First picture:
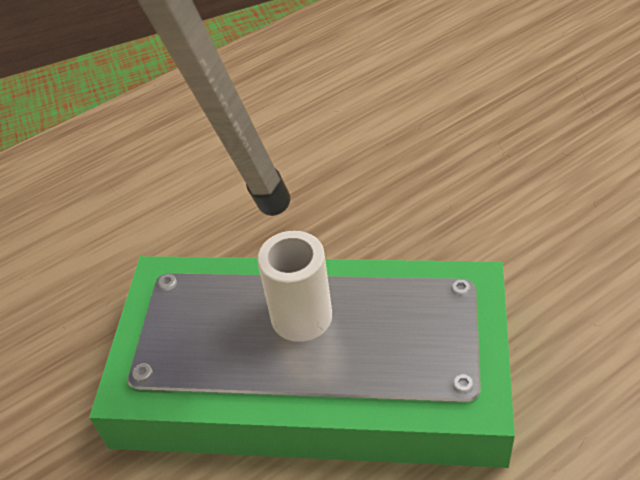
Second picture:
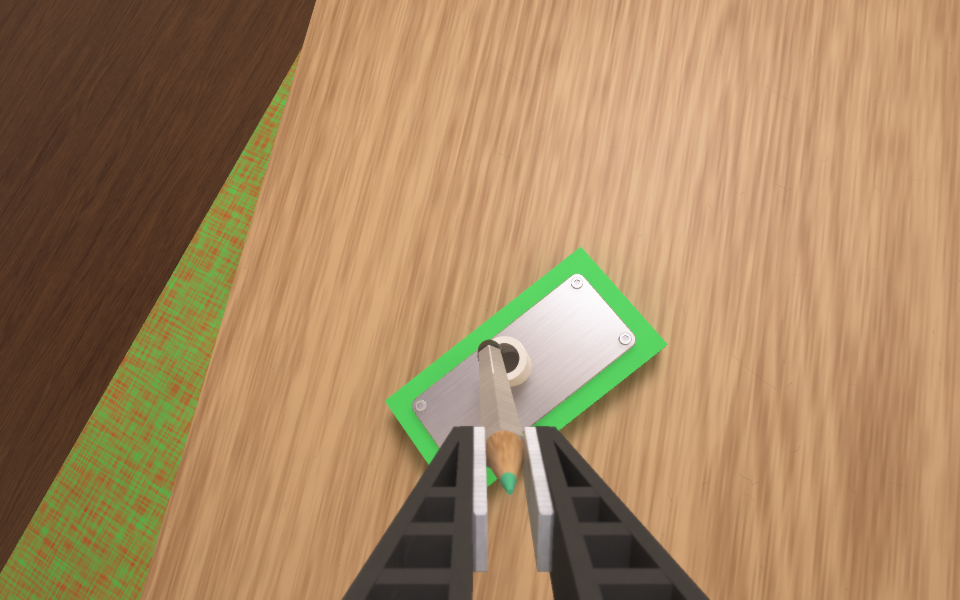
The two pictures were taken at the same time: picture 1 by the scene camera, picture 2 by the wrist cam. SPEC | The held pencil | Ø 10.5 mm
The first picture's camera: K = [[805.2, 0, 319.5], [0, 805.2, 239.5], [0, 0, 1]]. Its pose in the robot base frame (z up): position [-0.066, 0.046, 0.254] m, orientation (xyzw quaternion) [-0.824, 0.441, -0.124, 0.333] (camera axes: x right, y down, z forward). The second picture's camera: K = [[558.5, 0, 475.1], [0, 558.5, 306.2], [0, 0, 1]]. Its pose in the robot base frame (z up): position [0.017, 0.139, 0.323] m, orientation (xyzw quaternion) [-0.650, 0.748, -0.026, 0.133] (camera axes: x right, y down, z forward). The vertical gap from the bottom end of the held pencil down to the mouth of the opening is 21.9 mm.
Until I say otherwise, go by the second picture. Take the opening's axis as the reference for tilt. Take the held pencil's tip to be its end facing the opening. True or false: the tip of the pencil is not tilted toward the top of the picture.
False
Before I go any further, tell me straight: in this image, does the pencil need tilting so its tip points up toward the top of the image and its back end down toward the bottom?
No
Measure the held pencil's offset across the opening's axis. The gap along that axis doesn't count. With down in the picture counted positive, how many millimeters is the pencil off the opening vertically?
-0.6 mm
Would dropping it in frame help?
Yes
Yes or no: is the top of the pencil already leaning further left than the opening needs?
no
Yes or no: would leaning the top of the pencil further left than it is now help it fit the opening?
yes
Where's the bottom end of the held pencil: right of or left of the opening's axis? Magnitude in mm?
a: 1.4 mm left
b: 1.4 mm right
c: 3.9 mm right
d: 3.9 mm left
d
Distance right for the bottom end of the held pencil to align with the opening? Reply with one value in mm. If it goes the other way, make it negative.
+3.9
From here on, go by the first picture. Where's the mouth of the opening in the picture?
[290, 255]
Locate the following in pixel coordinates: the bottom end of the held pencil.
[274, 201]
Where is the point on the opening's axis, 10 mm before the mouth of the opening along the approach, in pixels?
[286, 234]
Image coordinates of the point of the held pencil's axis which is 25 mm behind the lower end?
[254, 163]
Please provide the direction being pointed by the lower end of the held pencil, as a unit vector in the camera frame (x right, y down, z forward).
[0.17, 0.37, 0.91]
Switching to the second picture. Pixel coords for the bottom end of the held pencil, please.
[489, 351]
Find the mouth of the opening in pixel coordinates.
[503, 358]
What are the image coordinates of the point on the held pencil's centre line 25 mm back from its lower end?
[490, 361]
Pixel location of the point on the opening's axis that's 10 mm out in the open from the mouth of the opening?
[501, 355]
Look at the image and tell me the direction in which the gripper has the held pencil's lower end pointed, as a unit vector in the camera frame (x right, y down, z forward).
[0.00, -0.09, 1.00]
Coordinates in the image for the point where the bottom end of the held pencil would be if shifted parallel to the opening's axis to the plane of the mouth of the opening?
[495, 357]
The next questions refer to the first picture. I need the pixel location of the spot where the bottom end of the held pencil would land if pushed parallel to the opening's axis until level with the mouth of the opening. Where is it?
[283, 248]
